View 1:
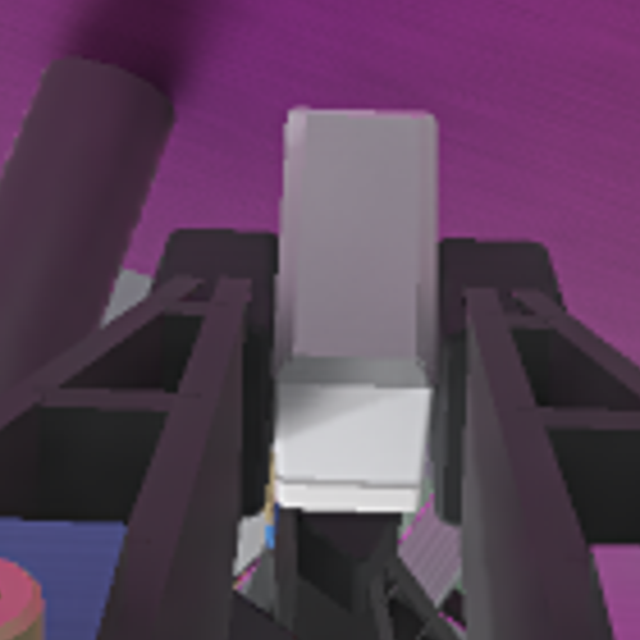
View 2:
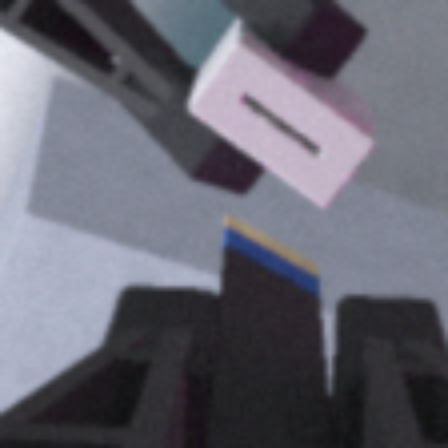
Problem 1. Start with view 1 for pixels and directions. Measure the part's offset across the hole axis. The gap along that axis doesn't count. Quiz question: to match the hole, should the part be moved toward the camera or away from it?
Toward it
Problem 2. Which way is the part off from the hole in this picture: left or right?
left
